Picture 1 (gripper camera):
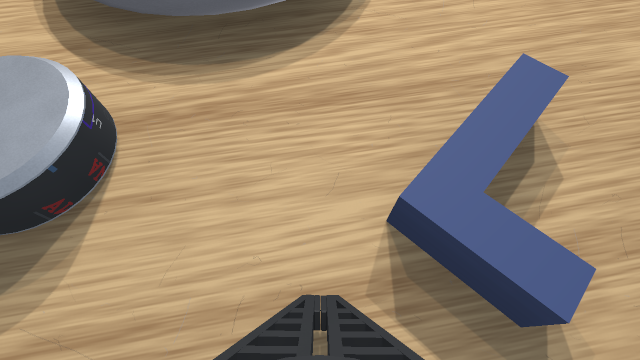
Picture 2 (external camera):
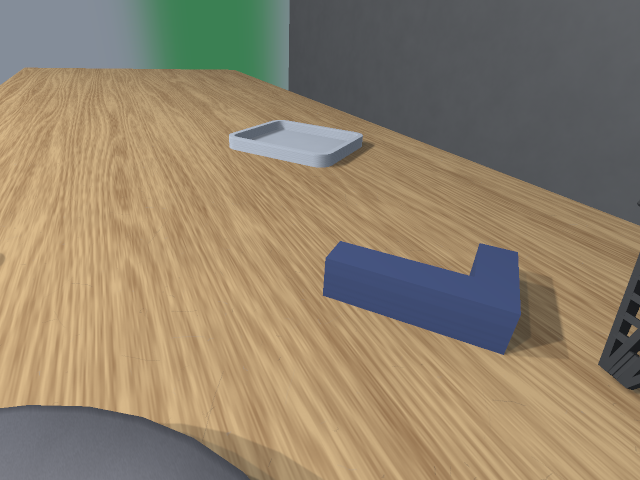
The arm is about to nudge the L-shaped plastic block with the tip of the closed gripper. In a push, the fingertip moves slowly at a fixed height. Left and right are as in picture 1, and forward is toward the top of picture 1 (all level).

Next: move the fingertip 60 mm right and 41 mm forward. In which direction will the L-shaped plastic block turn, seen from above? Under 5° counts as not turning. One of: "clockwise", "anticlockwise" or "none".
none
